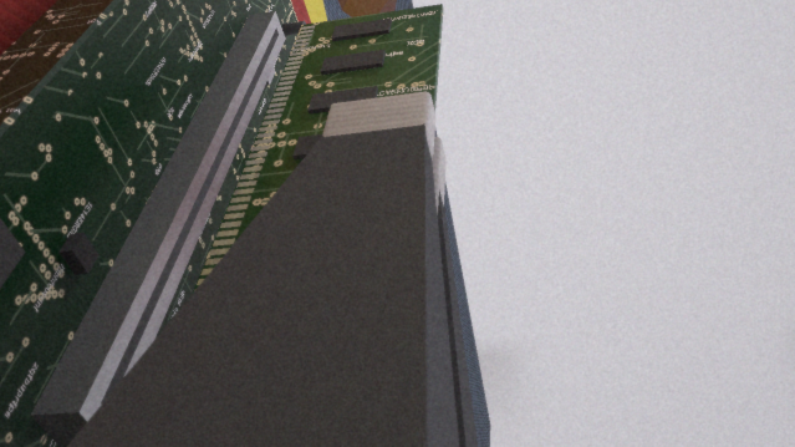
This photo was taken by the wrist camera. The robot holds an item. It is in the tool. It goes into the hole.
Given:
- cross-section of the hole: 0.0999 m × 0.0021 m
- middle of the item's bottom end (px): (249, 158)
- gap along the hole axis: 6.6 mm
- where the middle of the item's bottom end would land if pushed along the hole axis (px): (216, 162)
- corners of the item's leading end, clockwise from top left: (298, 30), (300, 35), (159, 388), (155, 381)
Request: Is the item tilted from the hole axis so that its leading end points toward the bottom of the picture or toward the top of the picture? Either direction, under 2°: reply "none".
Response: none
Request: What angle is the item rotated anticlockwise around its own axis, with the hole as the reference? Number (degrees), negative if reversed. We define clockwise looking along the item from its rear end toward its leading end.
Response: 0
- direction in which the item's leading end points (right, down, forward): [-0.98, 0.13, 0.16]
